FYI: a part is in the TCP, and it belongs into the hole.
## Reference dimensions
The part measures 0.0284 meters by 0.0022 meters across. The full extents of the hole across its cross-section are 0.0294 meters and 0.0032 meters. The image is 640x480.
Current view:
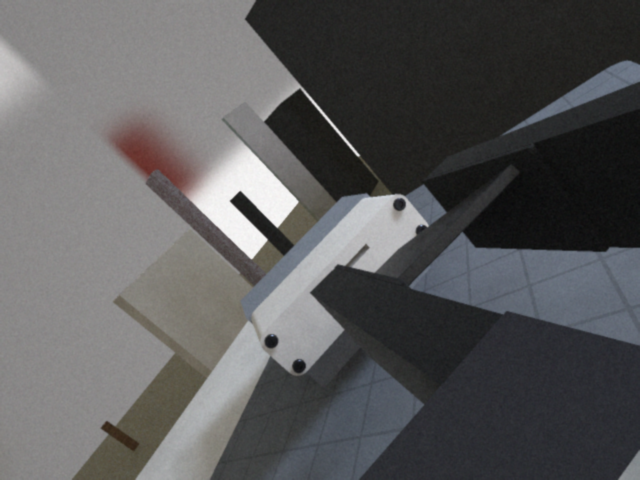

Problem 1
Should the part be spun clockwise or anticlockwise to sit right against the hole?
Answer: anticlockwise
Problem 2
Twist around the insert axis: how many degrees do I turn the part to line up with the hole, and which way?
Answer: 2°, counterclockwise
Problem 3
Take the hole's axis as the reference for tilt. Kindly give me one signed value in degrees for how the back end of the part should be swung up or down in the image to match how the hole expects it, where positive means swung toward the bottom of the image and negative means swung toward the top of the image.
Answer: +7°
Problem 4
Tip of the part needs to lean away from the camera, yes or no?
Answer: No
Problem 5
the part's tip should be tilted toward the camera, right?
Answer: yes
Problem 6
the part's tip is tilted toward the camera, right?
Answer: no
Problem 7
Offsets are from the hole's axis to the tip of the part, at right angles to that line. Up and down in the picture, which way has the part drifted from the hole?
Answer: Up
